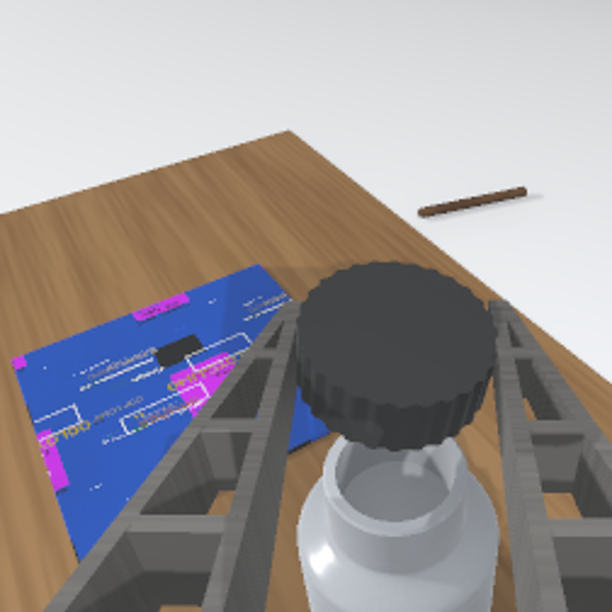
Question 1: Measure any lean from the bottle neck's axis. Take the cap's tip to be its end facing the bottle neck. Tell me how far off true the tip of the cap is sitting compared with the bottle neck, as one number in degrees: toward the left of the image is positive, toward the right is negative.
8°
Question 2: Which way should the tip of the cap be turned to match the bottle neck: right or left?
Right
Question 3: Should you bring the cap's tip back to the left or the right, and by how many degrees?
The right, 8°
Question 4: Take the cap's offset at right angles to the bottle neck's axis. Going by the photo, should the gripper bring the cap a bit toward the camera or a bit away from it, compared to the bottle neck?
A bit toward the camera, 6.8 mm.
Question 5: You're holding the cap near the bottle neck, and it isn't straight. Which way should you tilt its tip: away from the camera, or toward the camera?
toward
